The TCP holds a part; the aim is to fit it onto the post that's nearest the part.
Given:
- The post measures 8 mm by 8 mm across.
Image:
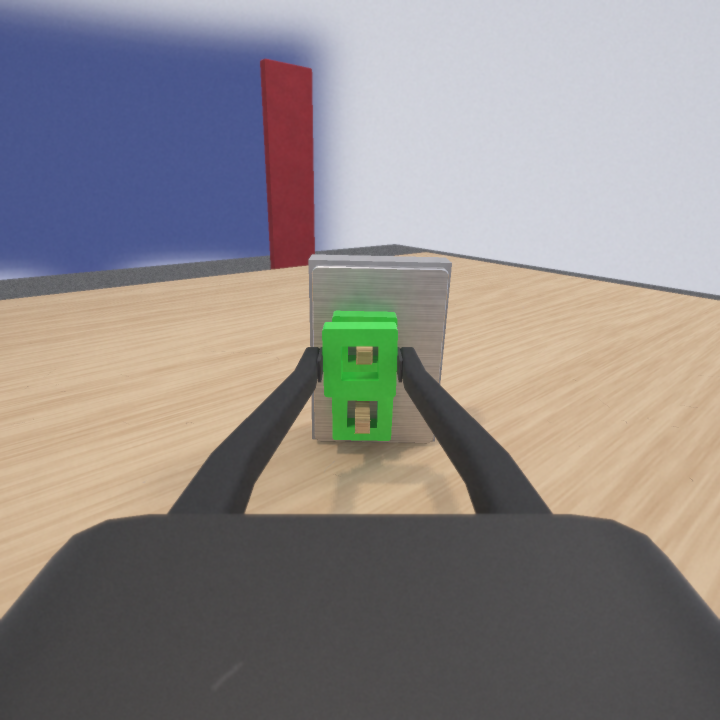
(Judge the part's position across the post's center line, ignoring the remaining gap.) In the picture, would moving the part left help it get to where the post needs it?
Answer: No

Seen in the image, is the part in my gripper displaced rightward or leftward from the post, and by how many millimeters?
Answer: Leftward, 2 mm

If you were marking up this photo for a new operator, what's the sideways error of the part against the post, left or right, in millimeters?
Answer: Left, 2 mm

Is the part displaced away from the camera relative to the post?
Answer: No

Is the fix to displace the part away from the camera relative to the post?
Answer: Yes

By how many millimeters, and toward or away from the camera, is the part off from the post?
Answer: 4 mm toward the camera.
